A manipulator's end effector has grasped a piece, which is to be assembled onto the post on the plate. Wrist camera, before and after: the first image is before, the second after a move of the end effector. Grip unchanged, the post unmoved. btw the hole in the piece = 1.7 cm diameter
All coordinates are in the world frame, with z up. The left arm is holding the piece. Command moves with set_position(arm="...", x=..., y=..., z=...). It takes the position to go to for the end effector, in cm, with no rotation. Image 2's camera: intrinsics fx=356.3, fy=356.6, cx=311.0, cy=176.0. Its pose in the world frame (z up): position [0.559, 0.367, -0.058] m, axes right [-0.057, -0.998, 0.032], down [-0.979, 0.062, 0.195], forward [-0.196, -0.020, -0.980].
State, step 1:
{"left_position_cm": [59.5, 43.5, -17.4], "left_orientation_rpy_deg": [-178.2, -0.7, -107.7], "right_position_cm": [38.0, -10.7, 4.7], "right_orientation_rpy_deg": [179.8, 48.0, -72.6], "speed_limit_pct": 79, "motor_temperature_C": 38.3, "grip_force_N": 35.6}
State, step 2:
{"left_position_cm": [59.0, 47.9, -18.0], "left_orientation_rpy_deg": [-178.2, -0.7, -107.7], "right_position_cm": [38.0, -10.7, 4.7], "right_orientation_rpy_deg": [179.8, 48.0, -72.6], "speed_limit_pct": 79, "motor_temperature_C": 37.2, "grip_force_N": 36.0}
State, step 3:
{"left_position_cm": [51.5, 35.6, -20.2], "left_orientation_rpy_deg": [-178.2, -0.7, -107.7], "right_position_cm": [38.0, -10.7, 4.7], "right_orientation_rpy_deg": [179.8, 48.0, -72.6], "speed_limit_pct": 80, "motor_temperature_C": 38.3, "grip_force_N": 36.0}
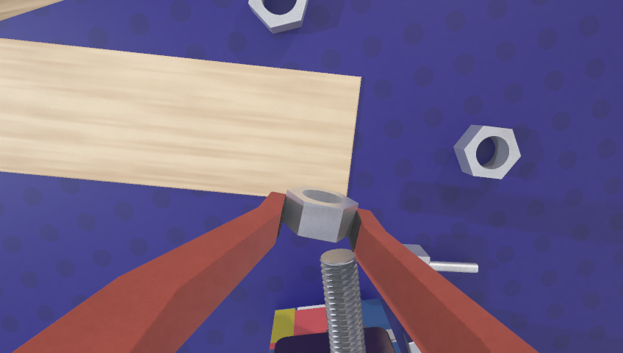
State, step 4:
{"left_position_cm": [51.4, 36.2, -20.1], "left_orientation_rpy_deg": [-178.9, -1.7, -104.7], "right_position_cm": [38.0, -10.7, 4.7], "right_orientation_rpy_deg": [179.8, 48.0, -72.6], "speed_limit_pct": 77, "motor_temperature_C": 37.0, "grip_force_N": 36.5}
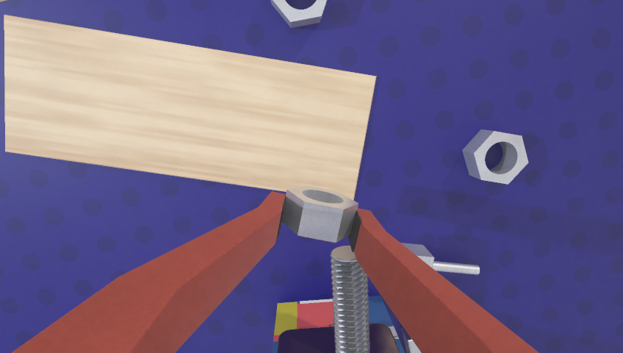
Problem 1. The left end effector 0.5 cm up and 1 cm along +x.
set_position(arm="left", x=52.4, y=36.2, z=-19.6)
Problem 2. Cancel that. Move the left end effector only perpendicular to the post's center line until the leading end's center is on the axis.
set_position(arm="left", x=51.4, y=34.9, z=-20.4)
